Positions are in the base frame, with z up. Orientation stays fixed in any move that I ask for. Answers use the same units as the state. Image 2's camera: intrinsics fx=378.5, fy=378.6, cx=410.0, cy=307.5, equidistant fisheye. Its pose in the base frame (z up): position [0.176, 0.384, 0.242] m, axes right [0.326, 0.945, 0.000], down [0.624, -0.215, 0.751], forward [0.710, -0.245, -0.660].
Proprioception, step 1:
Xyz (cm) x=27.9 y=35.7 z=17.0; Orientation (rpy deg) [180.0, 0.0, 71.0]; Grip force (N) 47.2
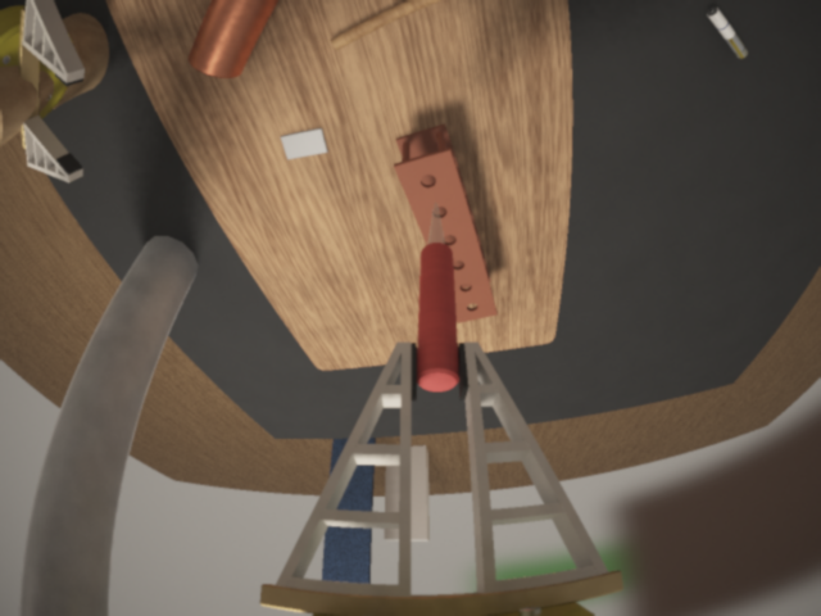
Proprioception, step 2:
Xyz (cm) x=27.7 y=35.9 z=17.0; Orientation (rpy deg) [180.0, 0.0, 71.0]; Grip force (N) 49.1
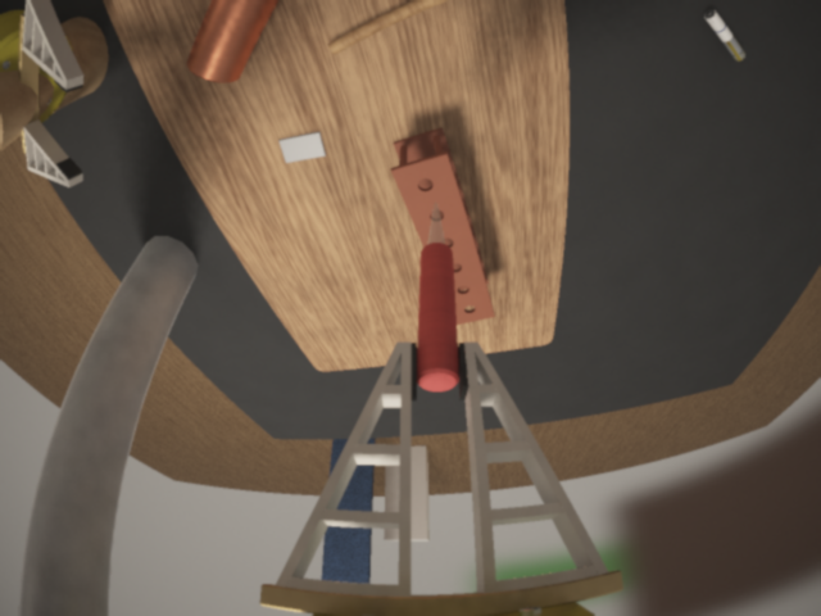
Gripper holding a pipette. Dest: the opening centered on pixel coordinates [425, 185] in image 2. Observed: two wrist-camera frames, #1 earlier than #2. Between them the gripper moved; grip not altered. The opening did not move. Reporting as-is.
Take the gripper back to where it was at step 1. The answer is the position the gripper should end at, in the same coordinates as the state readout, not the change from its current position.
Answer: x=27.9 y=35.7 z=17.0
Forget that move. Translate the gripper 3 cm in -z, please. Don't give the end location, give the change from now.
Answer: x=0.0 y=0.0 z=-3.0
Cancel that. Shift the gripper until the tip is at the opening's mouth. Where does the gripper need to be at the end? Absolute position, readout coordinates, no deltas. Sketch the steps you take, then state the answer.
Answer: Now at x=27.7 y=35.9 z=17.0
Move by x=0.9 y=-0.7 z=-3.8
x: 27.7 + 0.9 = 28.6
y: 35.9 - 0.7 = 35.2
z: 17.0 - 3.8 = 13.2
Answer: x=28.6 y=35.2 z=13.2
